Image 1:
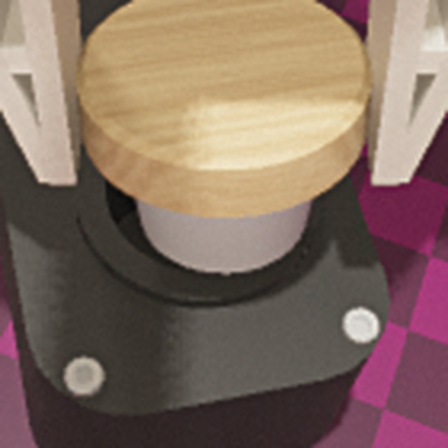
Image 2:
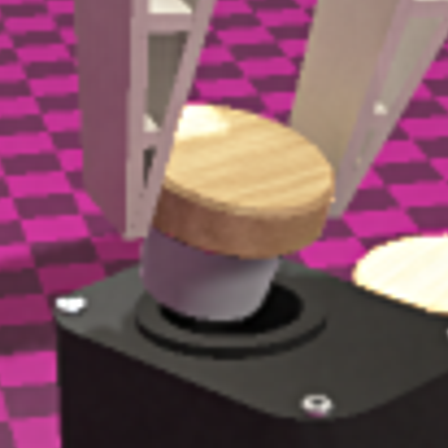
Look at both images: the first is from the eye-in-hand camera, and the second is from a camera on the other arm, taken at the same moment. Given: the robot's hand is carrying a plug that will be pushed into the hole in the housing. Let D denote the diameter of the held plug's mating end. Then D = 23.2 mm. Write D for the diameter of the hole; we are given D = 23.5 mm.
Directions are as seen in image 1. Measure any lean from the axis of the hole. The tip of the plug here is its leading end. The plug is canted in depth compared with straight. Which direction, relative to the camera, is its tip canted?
Toward the camera

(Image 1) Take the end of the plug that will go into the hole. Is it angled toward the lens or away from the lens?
Toward the lens

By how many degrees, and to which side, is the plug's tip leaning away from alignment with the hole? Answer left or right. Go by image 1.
10 degrees, right

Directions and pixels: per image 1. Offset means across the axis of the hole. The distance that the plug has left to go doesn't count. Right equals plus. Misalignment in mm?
4 mm

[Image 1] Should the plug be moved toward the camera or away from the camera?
away from the camera

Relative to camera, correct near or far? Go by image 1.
Far

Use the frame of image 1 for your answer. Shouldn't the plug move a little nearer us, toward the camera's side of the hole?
No
